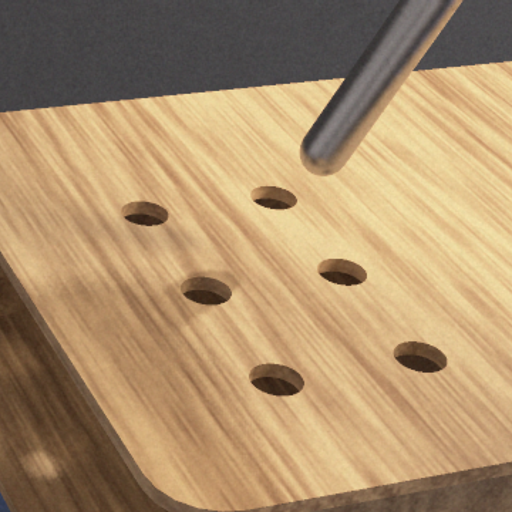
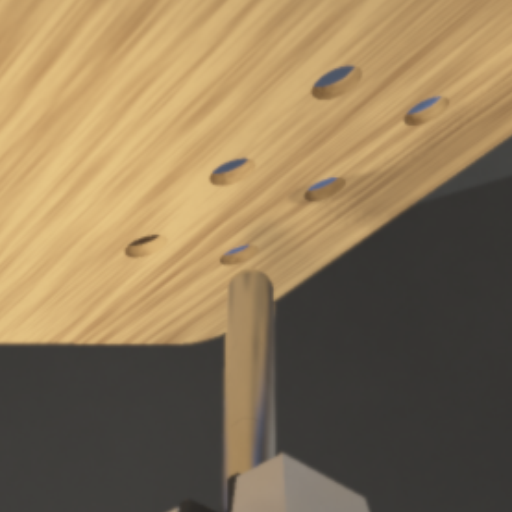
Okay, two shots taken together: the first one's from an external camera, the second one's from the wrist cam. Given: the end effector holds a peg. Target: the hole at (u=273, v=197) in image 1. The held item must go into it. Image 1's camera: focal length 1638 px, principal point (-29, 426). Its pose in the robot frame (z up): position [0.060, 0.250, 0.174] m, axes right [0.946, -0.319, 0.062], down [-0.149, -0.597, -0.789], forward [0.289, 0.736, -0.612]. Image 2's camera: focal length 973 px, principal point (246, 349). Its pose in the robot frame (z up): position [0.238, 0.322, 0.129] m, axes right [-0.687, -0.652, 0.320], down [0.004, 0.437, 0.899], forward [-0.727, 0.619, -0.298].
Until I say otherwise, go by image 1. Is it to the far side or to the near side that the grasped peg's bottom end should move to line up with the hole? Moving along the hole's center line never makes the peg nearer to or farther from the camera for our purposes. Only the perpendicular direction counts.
Far side
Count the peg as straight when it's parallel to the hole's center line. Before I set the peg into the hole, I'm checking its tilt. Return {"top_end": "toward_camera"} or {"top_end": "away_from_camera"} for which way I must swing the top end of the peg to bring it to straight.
{"top_end": "toward_camera"}
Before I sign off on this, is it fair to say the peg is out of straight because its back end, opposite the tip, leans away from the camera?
Yes
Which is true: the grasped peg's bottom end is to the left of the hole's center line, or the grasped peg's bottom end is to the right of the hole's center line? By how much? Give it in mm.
3.5 mm right
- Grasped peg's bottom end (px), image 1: (310, 171)
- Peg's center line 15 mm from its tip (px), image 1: (391, 56)
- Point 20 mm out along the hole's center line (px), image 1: (304, 44)
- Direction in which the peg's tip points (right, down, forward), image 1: [-0.49, 0.76, 0.43]
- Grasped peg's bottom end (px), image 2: (250, 274)
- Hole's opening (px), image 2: (146, 246)
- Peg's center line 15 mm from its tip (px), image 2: (249, 376)
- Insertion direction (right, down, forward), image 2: [-0.32, -0.90, 0.30]
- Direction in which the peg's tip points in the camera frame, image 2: [0.01, -0.79, 0.61]
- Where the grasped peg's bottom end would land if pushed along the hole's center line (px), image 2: (223, 200)
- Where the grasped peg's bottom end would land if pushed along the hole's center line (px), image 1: (293, 250)
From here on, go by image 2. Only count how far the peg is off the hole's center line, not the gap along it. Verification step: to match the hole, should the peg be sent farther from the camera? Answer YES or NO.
YES
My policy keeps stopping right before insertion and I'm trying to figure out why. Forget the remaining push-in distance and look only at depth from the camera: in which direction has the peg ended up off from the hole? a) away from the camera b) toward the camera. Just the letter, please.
b
